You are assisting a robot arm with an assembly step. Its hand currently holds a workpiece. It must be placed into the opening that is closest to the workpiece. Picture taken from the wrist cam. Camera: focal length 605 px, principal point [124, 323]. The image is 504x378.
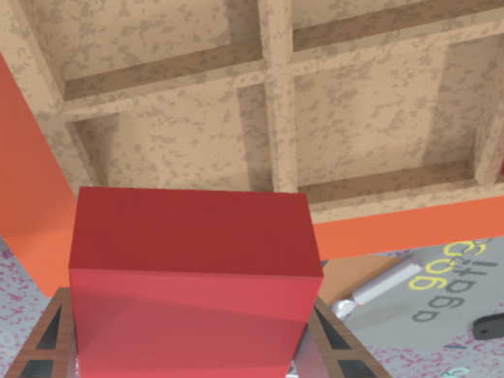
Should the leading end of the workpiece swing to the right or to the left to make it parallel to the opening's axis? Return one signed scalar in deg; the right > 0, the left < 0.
-1
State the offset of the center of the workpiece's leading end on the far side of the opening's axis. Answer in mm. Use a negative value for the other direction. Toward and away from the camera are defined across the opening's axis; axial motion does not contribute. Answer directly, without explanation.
-8.7
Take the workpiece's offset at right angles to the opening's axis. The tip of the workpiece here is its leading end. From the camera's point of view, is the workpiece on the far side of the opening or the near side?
The near side
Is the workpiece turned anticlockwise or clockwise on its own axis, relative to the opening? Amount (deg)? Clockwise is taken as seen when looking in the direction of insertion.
clockwise, 15 degrees
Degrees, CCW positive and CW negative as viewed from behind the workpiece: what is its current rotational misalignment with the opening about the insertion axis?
-15°
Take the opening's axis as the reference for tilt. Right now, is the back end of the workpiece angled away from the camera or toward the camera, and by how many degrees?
Toward the camera, 10 degrees
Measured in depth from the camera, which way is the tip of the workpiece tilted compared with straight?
Away from the camera
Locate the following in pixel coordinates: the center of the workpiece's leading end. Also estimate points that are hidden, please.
[183, 266]
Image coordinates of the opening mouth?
[183, 174]
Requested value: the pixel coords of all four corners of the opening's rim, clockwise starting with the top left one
[72, 126], [265, 86], [276, 214], [122, 238]
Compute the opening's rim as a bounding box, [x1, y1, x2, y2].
[72, 86, 276, 238]
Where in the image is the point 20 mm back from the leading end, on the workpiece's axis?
[184, 320]
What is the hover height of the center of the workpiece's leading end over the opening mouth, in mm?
43.1 mm
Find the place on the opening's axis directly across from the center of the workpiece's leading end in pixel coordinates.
[188, 282]
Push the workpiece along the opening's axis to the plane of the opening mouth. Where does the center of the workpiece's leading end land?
[178, 155]
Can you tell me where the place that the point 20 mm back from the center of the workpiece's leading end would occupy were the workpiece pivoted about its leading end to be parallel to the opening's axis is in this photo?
[185, 327]
